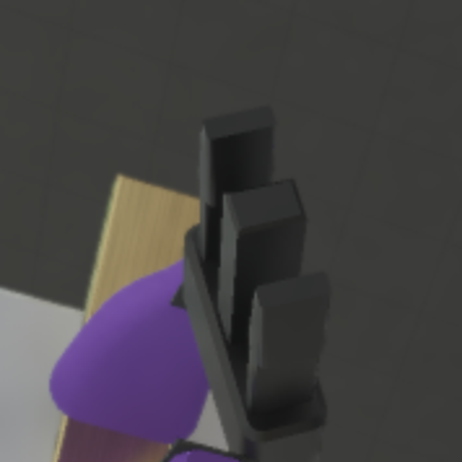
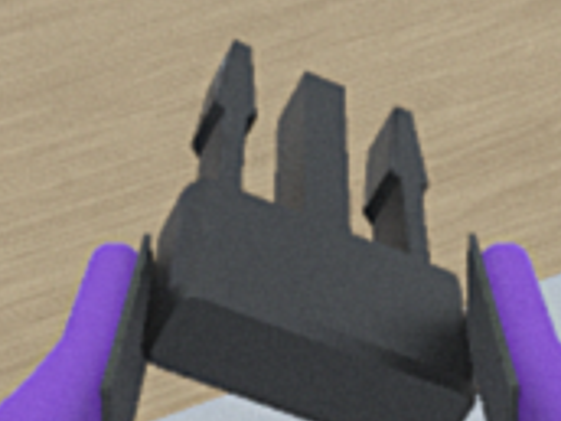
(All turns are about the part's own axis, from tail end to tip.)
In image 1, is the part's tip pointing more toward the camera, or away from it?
toward

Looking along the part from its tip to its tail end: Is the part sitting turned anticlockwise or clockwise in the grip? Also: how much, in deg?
anticlockwise, 26°

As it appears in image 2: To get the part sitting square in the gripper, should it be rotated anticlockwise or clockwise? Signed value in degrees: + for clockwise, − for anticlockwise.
-26

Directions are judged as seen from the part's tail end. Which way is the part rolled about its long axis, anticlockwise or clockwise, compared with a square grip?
clockwise
